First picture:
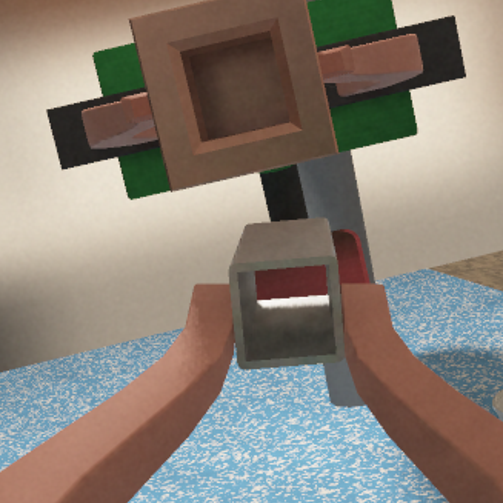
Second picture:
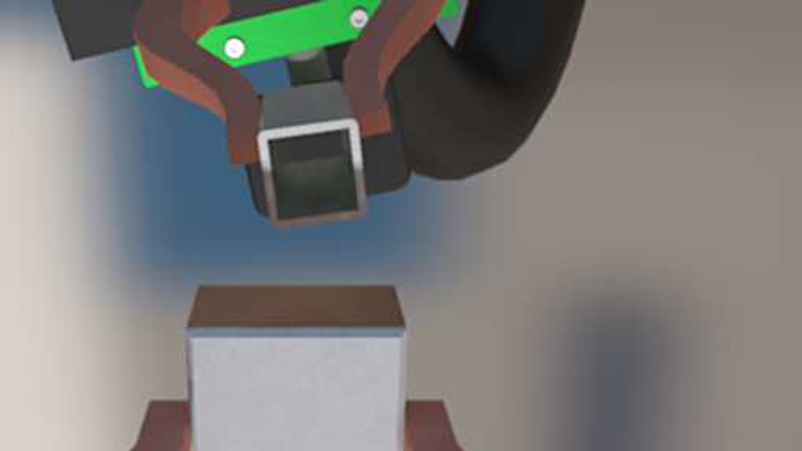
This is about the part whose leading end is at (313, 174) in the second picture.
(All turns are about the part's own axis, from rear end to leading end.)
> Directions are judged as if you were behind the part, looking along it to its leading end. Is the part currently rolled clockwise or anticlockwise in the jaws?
Anticlockwise

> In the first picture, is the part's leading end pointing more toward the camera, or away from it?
Away

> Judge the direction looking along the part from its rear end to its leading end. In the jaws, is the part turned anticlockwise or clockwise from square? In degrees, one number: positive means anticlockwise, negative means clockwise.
5.0
